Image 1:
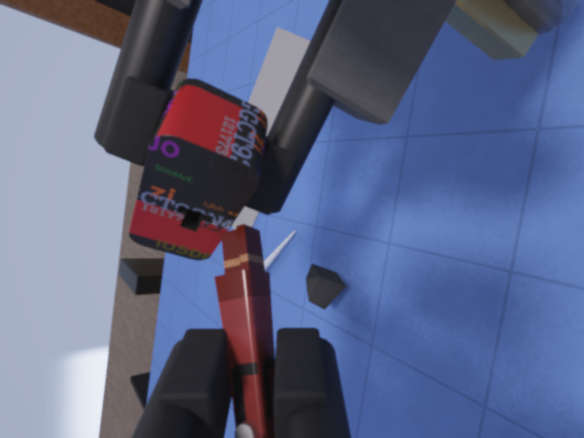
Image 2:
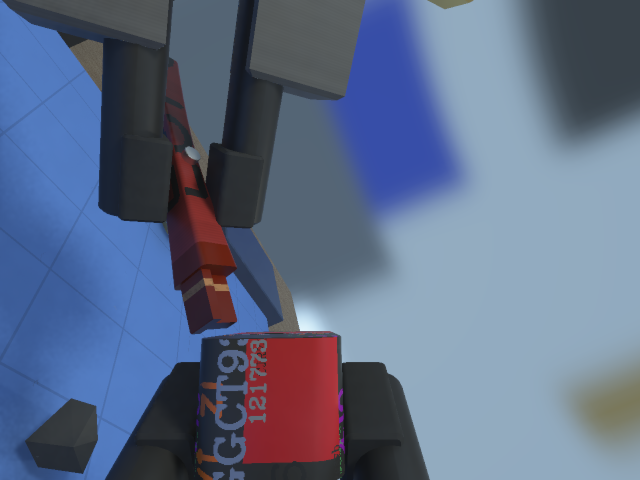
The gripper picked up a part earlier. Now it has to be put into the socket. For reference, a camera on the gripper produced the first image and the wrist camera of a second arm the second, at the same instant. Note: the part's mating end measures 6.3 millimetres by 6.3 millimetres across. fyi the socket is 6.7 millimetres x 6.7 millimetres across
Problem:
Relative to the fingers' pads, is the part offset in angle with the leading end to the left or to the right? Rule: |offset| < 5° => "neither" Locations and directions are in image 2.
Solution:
Right
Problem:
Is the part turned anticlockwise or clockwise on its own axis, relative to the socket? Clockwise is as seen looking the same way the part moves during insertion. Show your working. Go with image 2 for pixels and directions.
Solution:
Across its leading end, its midline runs from (201, 327) to (232, 325)
Matched to the socket, that would run from (212, 321) to (222, 329)
So it's rolled about 38° clockwise
Answer: Clockwise
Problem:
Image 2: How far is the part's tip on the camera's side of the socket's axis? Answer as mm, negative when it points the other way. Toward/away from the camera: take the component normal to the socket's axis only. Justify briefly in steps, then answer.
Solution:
Image 2: leading end at (217, 326), socket at (272, 333)
Image 1: leading end at (238, 230), socket at (192, 220)
Let g be the gap along the axis, d the offset away from image 2's camera, and s the offset to the right in image 2
s ≈ -9.2 mm
In image 2 it looks 1.4 mm out along the axis: 1.0 g + 0.03 d = 1.4
In image 1 it looks -0.4 mm out along the axis: 0.83 g + 0.56 d + 0.05 s = -0.4
Solving: g = 1.5 mm, d = -2.1 mm
Answer: 2.1
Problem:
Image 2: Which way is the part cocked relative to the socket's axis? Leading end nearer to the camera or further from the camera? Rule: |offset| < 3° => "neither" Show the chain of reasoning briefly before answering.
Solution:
If it were straight, the part would be seen about 90° from end-on
It's seen about 106° from end-on
Its rear end leans 106 - 90 = 16° further from the camera, so its leading end points nearer to the camera
Answer: Nearer
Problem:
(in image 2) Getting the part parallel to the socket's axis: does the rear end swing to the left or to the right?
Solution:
Right
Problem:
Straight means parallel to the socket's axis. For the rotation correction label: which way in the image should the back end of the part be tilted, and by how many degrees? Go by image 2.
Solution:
Right, 17°
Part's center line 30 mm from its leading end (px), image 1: (256, 397)
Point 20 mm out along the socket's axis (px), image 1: (163, 318)
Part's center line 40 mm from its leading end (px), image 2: (174, 148)
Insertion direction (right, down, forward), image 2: [0.01, 0.97, -0.23]
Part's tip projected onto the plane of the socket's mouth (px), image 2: (217, 334)
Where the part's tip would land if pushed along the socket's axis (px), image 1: (239, 224)
